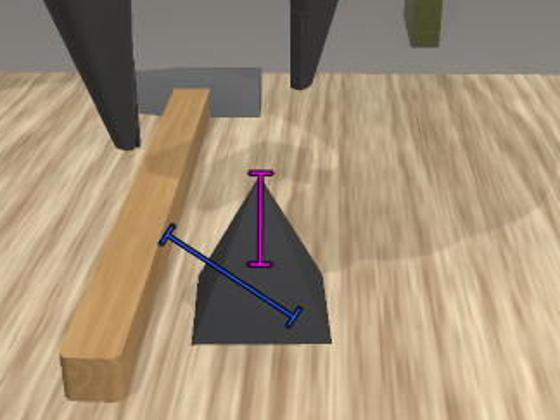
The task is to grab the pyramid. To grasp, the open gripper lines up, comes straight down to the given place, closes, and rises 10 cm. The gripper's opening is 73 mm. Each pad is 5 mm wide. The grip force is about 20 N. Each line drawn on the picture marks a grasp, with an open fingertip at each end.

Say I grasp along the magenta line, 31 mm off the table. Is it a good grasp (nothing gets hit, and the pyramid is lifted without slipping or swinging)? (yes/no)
yes
